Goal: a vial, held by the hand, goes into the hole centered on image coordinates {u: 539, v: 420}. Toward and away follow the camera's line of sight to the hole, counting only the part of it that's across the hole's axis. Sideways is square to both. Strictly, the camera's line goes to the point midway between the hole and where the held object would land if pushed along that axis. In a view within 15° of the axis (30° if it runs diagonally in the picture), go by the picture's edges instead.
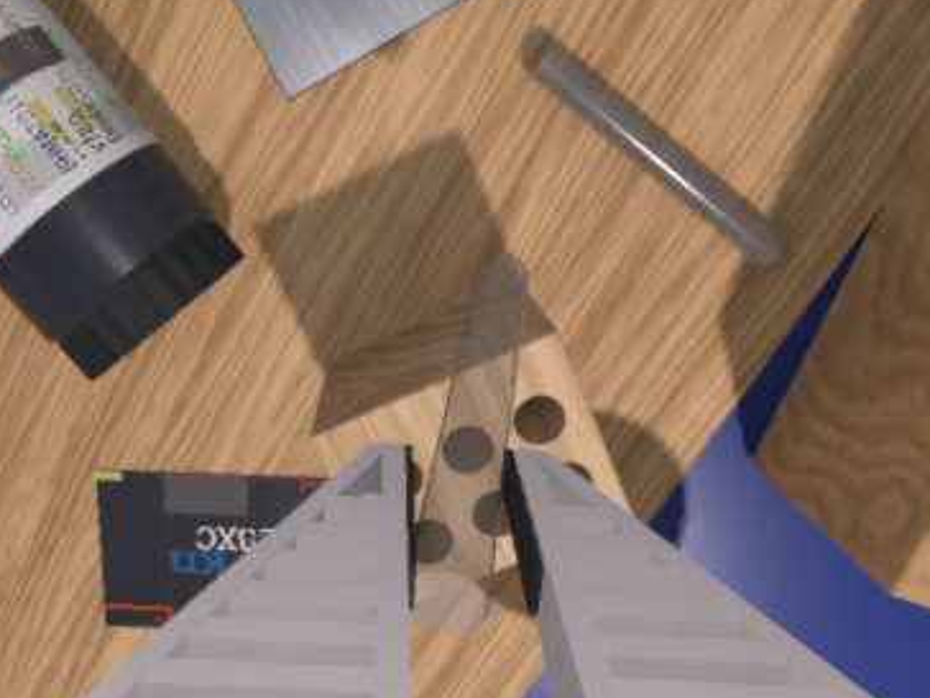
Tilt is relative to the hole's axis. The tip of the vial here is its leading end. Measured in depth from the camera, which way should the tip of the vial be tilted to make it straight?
Away from the camera
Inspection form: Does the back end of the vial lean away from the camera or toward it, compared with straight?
The back end leans 9° away from the camera.
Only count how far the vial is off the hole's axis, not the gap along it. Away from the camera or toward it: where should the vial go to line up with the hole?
Away from it
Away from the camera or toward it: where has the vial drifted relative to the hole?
Toward it
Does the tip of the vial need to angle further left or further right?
Further left
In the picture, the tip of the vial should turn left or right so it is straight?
left
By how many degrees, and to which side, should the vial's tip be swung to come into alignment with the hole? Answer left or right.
17 degrees, left
